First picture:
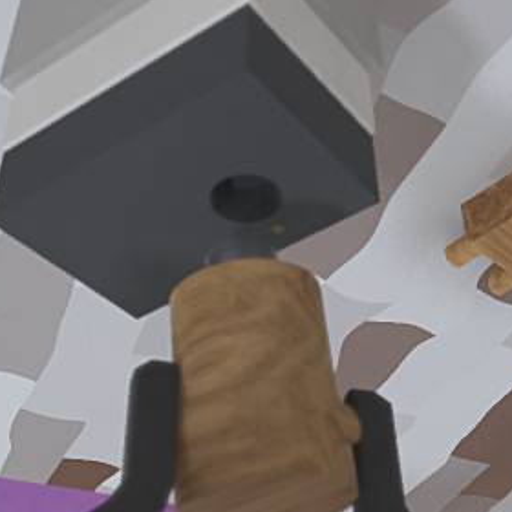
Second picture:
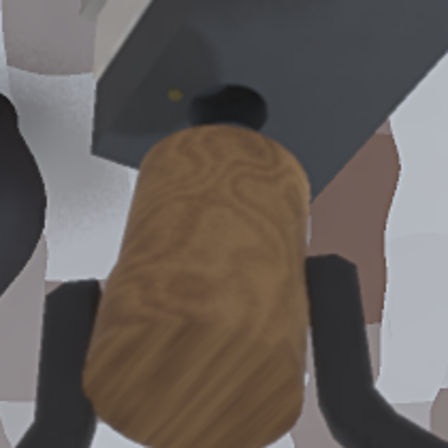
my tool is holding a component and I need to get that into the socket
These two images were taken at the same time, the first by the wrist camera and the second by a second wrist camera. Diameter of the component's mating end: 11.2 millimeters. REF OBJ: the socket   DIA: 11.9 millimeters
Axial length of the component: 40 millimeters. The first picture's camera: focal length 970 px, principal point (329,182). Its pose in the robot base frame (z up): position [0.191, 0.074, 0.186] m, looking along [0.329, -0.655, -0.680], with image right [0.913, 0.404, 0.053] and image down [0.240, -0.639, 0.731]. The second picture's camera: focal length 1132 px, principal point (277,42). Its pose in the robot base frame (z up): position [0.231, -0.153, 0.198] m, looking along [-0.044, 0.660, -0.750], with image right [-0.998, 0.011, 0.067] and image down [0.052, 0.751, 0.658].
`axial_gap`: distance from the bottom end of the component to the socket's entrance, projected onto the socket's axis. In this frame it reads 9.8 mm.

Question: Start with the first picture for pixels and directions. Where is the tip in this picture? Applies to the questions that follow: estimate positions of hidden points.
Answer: (241,254)

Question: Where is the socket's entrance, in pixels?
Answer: (246,199)

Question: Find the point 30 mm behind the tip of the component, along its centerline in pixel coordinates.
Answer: (260,438)

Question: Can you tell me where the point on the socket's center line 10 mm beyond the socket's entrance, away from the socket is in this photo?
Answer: (245,247)

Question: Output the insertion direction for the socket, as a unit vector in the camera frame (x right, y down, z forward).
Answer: [-0.05, -0.73, 0.68]

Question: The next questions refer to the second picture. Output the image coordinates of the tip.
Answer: (229,151)

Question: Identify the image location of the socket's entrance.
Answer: (228,113)

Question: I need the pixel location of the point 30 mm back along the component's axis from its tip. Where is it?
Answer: (203,323)

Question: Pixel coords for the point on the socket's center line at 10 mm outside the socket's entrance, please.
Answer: (230,163)

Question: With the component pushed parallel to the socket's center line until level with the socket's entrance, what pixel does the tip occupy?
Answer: (226,102)

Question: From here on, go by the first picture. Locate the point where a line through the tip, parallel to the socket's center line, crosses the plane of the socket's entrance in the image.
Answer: (241,208)

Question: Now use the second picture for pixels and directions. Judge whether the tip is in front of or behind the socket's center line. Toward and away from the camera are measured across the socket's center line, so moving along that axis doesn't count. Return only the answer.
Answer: in front

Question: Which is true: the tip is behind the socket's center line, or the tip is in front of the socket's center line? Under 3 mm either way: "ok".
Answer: ok

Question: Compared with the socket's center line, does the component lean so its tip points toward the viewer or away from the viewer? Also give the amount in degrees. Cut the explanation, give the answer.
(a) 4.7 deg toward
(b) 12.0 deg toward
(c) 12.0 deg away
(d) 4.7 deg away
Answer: d

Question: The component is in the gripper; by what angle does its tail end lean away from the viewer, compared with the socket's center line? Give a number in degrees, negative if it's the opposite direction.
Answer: -4.7

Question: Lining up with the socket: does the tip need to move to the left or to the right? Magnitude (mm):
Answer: right, 0.1 mm

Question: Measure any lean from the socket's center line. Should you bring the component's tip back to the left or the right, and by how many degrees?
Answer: The left, 7.6°

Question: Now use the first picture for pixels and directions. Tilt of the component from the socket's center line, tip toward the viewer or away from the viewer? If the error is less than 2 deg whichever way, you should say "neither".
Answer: toward

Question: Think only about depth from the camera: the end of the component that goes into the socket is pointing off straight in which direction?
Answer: Toward the camera
